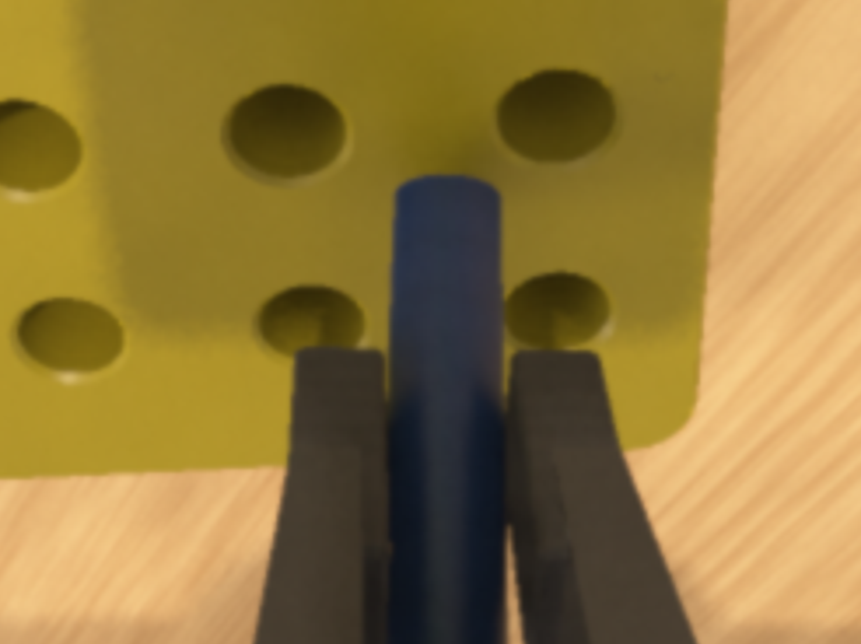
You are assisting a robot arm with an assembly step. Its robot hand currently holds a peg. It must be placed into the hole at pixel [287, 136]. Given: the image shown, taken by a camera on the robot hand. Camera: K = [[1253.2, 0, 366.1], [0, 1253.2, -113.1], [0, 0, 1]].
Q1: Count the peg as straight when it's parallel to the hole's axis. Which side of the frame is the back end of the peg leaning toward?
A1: Left

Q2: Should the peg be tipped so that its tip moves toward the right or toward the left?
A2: Its tip should move toward the left.

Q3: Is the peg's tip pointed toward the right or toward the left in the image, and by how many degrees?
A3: Toward the right, 2.9°

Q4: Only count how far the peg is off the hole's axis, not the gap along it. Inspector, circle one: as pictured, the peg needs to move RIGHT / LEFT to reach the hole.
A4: Left

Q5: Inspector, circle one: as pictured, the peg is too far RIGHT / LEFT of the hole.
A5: Right

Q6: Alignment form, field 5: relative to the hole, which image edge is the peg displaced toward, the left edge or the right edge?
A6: Right edge

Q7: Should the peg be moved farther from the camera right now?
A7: No

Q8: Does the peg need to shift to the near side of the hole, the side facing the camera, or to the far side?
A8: near

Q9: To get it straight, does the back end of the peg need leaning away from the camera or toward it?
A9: Toward the camera

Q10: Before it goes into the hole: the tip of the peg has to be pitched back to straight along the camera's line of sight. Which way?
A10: Away from the lens
